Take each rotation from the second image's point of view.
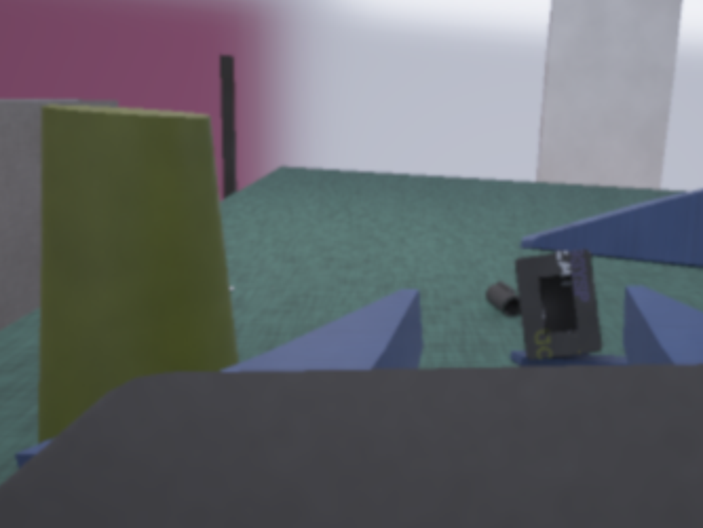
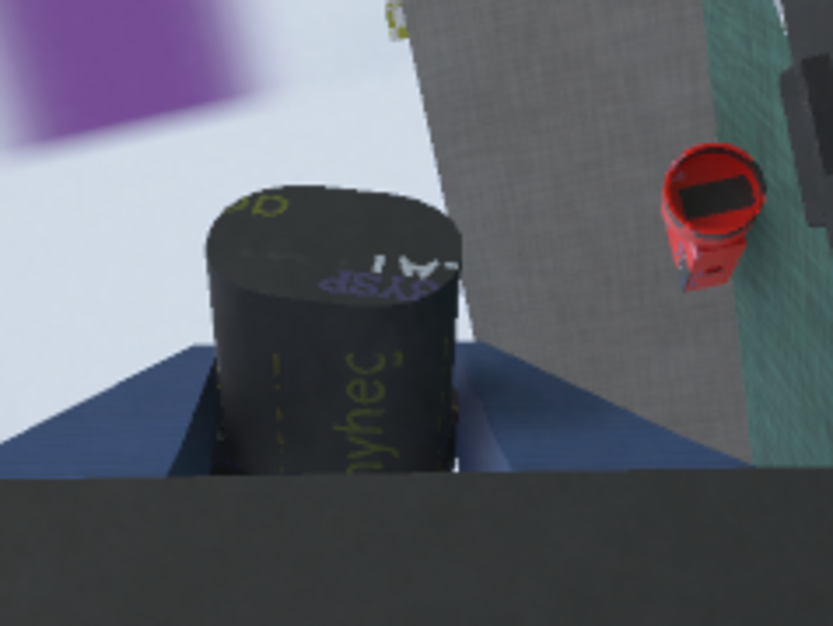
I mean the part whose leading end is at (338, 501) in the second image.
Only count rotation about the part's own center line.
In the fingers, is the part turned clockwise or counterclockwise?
clockwise
